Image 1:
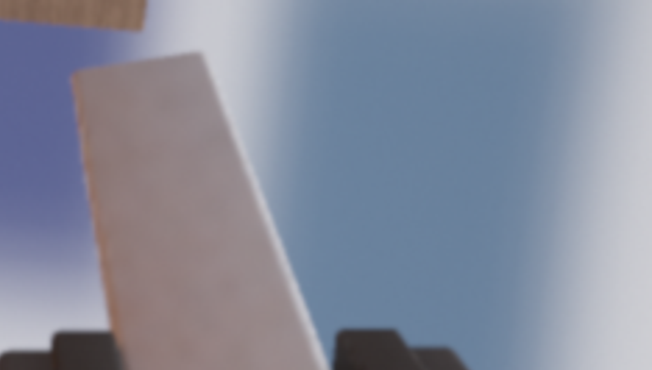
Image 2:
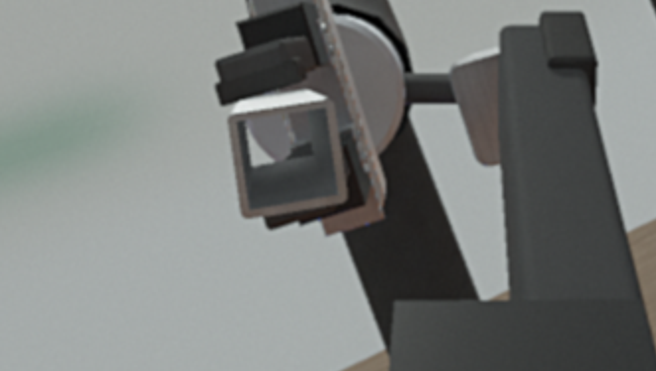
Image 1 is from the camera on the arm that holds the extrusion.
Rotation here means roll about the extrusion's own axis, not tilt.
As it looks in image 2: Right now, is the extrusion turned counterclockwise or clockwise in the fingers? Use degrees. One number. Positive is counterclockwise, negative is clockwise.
-9

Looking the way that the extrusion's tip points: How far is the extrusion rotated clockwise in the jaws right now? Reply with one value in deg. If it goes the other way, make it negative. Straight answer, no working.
-9

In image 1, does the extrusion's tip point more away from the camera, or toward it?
away
